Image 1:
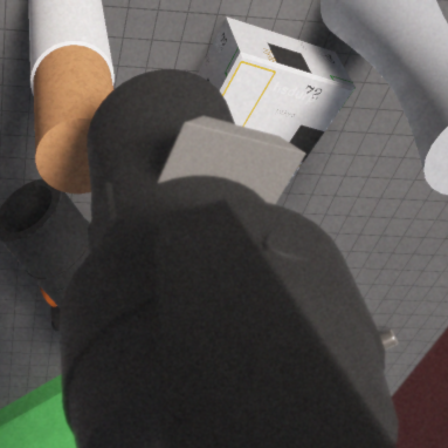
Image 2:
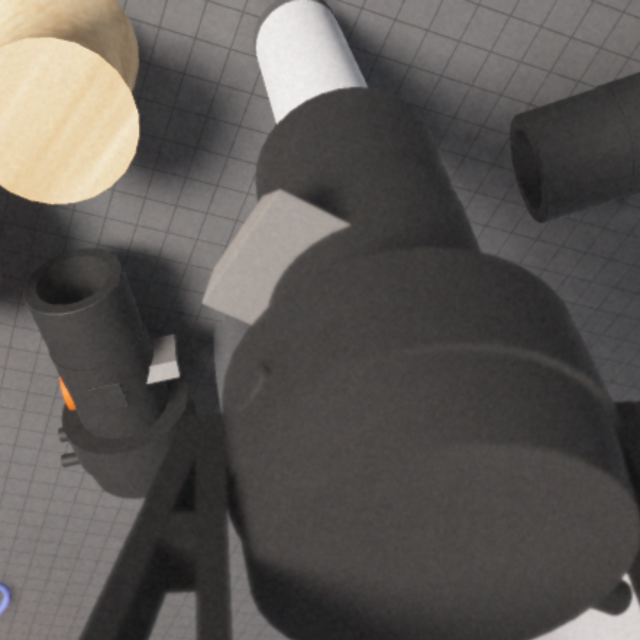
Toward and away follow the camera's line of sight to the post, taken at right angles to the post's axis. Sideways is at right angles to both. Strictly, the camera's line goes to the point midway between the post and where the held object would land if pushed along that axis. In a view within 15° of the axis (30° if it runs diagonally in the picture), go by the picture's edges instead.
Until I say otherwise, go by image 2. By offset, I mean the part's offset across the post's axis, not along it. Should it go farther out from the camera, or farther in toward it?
Farther out from the camera, 19.6 mm.
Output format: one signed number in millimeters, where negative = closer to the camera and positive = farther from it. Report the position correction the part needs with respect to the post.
19.6
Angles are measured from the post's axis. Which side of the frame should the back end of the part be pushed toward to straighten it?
Right
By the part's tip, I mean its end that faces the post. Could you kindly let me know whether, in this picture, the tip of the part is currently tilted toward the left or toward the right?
The tip is tilted toward the right.
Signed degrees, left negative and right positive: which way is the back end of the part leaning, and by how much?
-4°
